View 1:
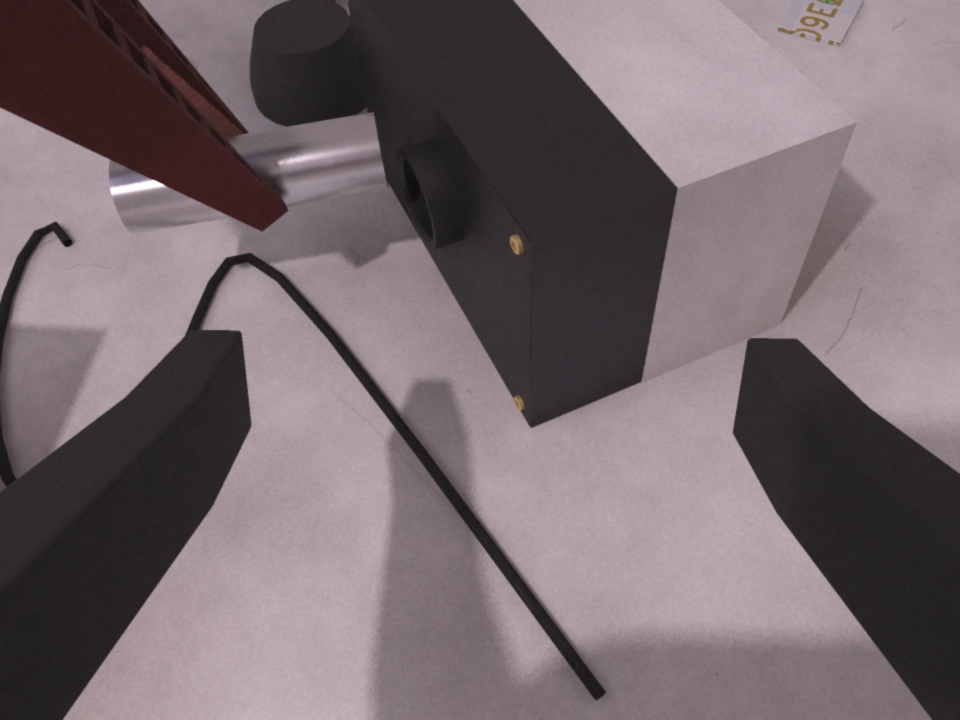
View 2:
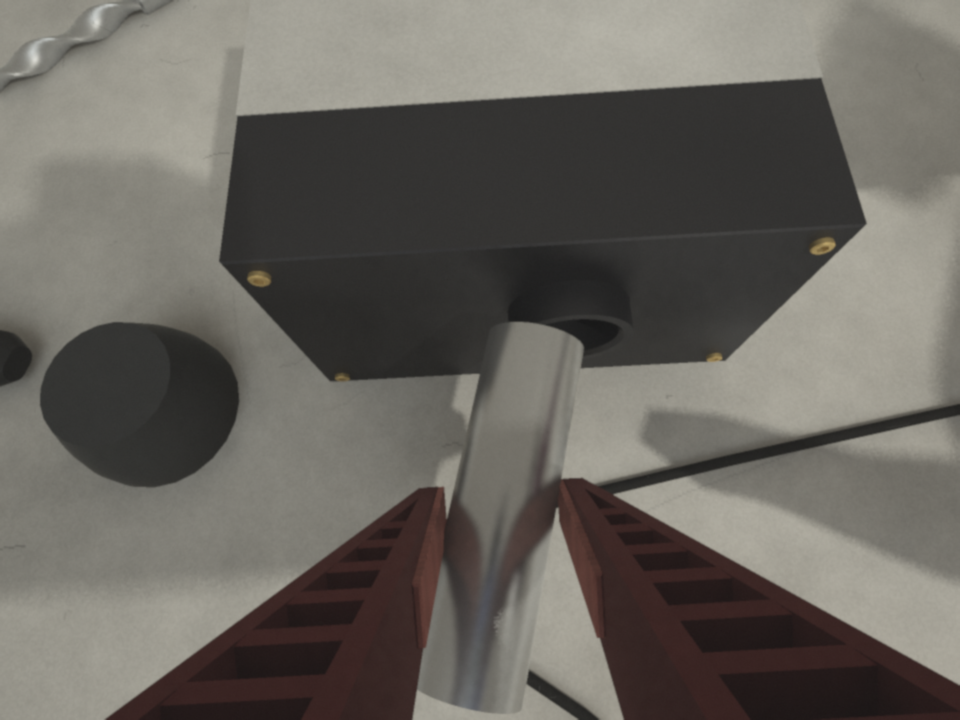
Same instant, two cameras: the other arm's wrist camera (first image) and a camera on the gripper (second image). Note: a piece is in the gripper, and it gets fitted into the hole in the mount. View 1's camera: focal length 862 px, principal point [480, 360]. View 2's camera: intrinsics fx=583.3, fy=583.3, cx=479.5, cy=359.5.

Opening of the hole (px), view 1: [415, 200]
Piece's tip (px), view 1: [381, 151]
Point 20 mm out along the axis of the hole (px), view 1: [342, 225]
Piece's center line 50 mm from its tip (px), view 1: [184, 185]
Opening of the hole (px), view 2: [571, 340]
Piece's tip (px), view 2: [535, 341]
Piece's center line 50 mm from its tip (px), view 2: [484, 601]
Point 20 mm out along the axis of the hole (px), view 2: [580, 427]
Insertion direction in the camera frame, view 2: [-0.04, -0.94, 0.34]
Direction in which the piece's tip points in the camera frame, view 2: [0.21, -0.93, 0.30]
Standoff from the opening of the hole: 4.4 mm
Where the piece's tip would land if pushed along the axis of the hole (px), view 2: [534, 321]
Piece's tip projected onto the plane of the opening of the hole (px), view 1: [397, 145]
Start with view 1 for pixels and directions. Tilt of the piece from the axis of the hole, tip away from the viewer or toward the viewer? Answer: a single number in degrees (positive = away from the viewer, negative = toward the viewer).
-12
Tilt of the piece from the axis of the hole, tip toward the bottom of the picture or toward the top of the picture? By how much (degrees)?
Down, 9°
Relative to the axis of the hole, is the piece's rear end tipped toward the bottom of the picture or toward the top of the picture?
Up
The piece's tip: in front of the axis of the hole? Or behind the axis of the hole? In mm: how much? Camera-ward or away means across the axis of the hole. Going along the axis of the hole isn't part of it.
In front, 1.3 mm
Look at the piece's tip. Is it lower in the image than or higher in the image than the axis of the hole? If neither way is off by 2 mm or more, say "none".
Higher
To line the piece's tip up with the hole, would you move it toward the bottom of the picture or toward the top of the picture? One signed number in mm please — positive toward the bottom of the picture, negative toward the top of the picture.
14.4
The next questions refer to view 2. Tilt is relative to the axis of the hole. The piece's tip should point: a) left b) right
a
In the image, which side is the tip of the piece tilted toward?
Right
